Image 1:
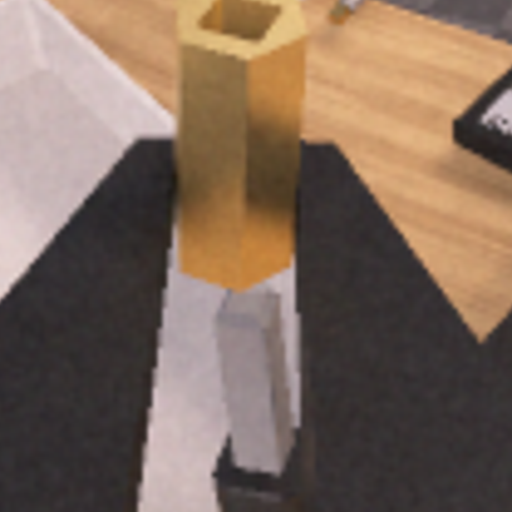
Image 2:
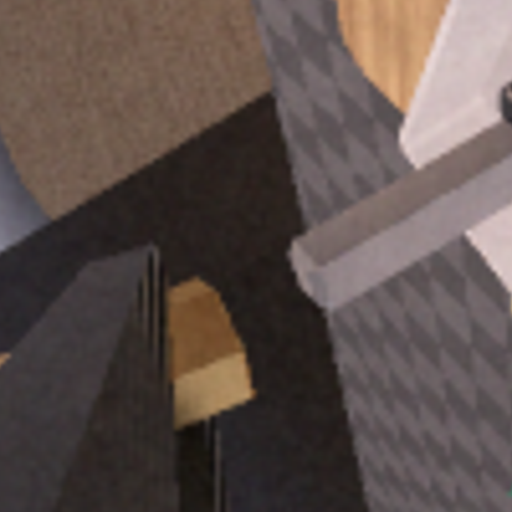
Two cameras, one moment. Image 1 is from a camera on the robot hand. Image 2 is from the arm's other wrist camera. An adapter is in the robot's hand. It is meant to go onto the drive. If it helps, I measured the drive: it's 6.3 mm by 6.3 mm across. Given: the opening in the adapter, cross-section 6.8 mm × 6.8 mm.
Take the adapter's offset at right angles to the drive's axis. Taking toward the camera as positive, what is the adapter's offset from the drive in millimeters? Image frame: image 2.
1.3 mm

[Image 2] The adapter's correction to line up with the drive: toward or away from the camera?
Away

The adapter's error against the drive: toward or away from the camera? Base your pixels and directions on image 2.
Toward

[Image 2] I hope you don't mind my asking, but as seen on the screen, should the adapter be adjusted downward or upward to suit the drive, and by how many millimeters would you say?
Upward, 1.2 mm

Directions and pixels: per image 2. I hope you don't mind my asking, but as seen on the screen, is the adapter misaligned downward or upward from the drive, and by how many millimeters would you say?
Downward, 1.2 mm

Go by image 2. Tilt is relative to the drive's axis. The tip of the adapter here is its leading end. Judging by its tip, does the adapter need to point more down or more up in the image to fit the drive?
up
